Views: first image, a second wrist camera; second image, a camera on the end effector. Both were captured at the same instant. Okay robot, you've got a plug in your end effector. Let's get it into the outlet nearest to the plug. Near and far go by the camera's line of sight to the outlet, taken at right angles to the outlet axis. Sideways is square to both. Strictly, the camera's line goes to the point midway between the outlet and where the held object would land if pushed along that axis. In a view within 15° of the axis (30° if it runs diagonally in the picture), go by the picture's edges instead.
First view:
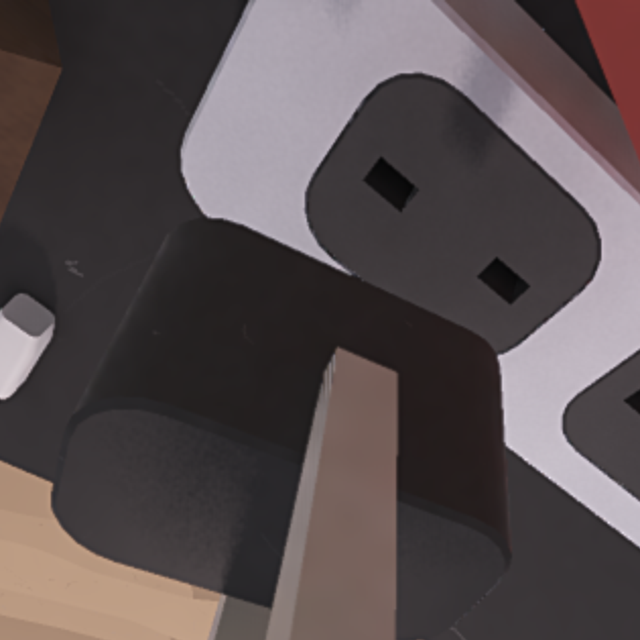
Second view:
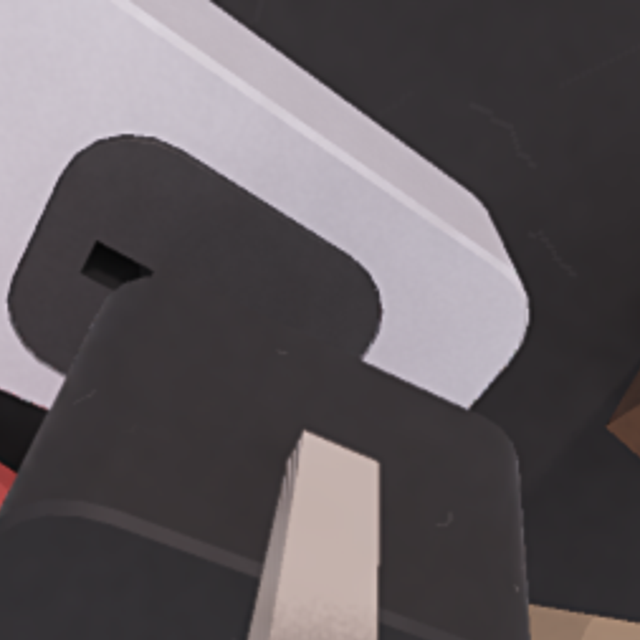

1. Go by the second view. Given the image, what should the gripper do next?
Tilt the plug's tail end 11° right, pivoting on its tip. Roll it 10° clockwise, as seen from its tail end. Move the plug 13.0 mm left and 2.3 mm away from the camera. Then push it straight in.
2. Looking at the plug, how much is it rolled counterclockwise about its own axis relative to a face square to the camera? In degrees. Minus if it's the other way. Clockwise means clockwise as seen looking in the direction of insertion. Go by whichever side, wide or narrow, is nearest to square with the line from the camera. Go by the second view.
-14
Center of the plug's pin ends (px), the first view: [339, 282]
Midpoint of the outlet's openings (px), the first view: [449, 234]
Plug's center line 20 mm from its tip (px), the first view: [321, 371]
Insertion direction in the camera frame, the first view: [0.23, -0.72, 0.66]
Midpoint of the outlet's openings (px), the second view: [201, 317]
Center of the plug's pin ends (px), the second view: [316, 355]
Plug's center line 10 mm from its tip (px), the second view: [306, 406]
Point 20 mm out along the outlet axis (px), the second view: [203, 412]
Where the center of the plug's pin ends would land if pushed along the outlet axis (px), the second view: [306, 295]
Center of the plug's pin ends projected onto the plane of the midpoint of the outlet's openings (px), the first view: [365, 235]
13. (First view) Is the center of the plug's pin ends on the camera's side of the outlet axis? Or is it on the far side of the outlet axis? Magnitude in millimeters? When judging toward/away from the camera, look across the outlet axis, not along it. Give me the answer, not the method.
7.0 mm to the far side
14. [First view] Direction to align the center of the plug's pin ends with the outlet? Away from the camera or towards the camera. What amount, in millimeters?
7.0 mm towards
